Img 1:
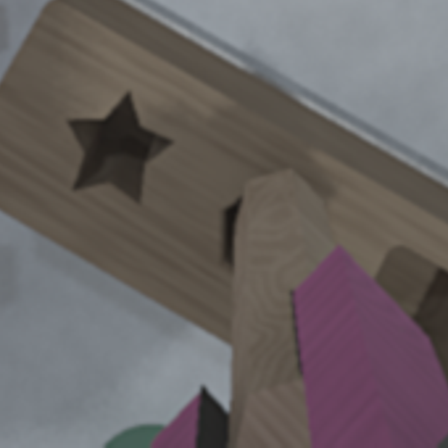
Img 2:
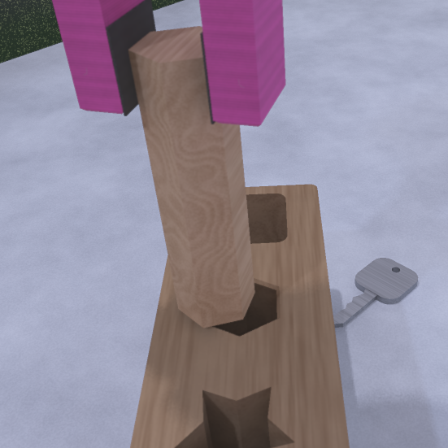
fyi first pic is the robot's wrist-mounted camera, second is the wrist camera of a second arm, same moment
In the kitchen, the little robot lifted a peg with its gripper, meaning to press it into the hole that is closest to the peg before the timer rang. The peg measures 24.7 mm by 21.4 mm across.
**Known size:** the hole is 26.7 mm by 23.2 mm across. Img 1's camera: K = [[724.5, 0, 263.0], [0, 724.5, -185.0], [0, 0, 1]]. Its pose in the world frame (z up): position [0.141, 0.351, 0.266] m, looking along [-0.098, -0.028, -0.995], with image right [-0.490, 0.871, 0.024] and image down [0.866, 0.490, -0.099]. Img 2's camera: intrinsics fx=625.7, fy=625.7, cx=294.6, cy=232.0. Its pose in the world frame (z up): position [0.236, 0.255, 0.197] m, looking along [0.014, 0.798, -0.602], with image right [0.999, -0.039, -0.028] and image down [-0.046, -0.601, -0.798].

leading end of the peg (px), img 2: x=217, y=300
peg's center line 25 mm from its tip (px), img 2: x=208, y=238
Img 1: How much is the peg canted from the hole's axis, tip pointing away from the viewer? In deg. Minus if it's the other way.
0.0
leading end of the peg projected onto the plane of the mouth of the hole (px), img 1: x=279, y=211
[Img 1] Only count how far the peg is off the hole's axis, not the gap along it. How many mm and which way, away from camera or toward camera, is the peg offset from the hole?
6.1 mm toward the camera.
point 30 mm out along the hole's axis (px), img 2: x=232, y=228
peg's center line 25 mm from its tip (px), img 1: x=284, y=261
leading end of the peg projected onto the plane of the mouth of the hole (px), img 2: x=217, y=304
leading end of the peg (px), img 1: x=279, y=214
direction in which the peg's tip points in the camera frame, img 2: [0.03, 0.80, 0.60]
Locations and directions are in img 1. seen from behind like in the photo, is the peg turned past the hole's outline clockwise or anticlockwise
clockwise
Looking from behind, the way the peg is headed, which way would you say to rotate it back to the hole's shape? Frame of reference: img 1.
Counterclockwise.
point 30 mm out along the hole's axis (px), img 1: x=269, y=298
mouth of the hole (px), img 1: x=266, y=236
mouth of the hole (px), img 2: x=240, y=303
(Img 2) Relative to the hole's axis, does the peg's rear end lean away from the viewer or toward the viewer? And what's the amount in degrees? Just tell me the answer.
0.0 degrees
